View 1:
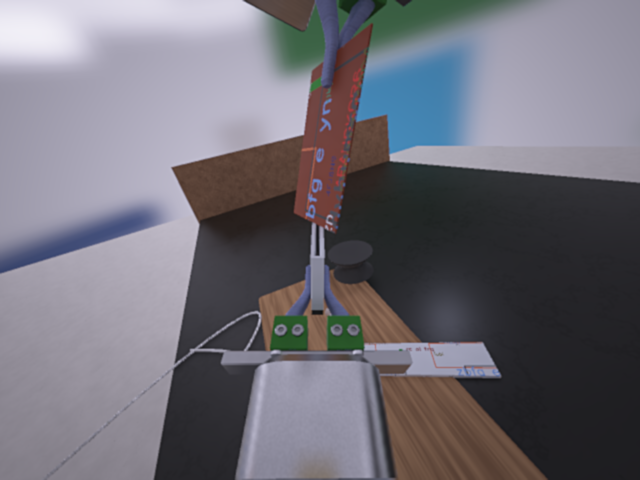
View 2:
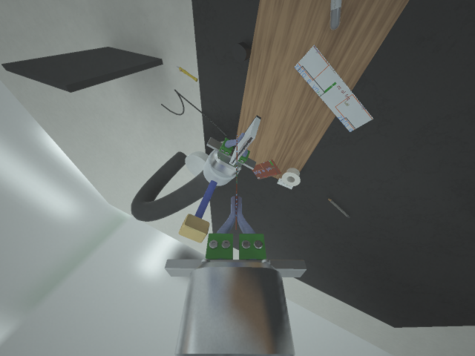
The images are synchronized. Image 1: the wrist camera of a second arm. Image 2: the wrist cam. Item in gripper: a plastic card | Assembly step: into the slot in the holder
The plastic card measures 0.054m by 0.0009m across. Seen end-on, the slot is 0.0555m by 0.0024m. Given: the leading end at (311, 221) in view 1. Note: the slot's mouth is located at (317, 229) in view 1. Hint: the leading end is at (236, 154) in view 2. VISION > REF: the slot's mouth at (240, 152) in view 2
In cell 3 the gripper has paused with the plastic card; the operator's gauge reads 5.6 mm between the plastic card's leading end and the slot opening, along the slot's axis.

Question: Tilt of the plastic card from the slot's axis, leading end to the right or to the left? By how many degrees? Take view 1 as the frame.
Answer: left, 9 degrees
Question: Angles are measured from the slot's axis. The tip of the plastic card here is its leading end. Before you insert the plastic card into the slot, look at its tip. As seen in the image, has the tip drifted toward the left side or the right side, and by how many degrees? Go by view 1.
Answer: The left side, 9 degrees
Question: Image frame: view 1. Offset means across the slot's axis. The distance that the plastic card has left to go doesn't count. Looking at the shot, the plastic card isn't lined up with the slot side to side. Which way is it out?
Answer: Left
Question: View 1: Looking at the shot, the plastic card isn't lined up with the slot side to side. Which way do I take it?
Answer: Right
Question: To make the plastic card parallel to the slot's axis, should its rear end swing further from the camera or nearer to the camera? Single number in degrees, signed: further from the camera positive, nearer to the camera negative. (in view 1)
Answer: -16
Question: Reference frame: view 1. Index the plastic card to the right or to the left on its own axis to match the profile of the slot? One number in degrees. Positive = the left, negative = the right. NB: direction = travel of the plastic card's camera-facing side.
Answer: 26
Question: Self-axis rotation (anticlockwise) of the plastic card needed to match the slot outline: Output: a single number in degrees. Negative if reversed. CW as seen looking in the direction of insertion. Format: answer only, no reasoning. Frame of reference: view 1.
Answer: -26
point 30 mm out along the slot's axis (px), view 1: (317, 179)
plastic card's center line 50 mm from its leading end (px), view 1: (324, 129)
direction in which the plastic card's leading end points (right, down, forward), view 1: [-0.15, 0.96, 0.24]
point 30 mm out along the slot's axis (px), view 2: (234, 170)
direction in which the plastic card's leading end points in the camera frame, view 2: [0.00, -0.68, 0.73]
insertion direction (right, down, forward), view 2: [0.26, -0.77, 0.58]
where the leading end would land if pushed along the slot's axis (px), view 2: (238, 150)
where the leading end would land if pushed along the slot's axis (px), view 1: (311, 230)
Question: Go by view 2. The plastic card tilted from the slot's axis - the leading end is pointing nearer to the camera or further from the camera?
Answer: further
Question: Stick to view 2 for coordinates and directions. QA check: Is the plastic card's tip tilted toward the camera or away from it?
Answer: The tip is tilted 14° away from the camera.
